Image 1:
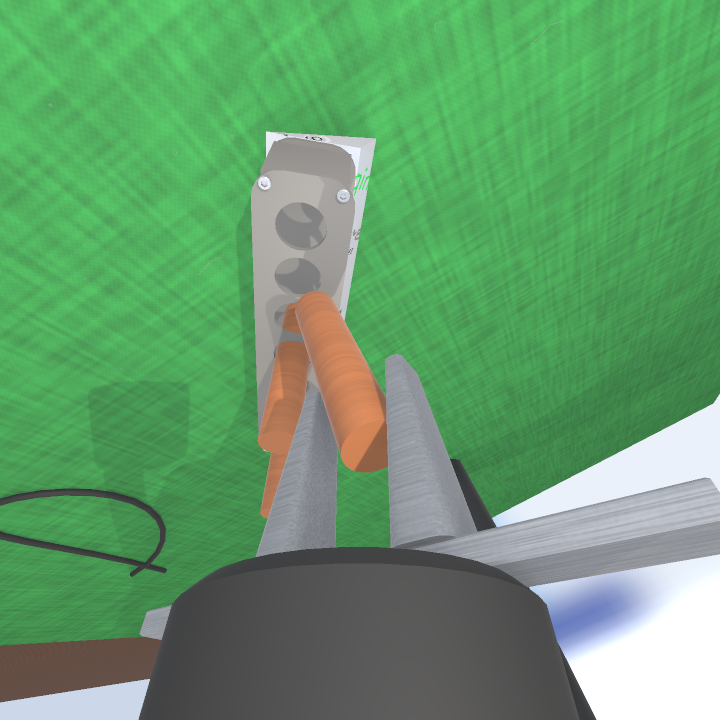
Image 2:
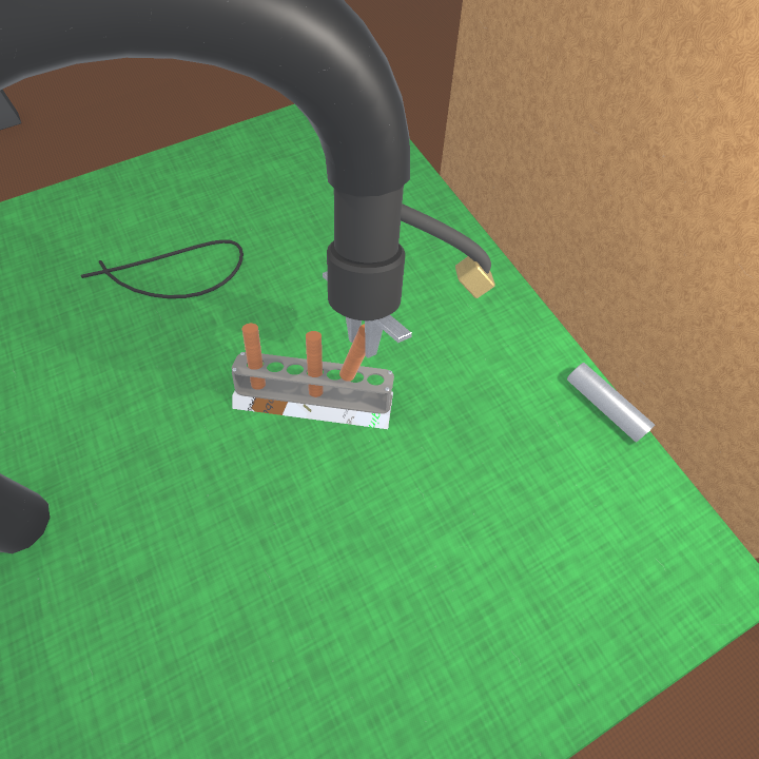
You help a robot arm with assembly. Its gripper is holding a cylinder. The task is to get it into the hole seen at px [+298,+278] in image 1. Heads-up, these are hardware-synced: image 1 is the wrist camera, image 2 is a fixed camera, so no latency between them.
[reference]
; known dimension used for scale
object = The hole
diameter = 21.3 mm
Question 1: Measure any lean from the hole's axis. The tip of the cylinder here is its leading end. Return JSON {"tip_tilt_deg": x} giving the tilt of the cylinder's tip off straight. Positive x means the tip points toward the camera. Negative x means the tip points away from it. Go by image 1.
{"tip_tilt_deg": -16.7}

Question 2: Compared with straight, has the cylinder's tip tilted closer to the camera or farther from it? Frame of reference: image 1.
Farther from the camera.

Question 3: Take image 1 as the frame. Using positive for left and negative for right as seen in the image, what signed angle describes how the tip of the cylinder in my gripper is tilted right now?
12.1°

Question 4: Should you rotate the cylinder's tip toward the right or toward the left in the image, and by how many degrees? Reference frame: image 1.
Toward the right, 12.1°

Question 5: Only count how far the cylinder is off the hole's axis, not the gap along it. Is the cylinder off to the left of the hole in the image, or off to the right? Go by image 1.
It's off to the right.

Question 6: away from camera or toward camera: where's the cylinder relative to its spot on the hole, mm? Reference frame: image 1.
away from camera, 8.0 mm
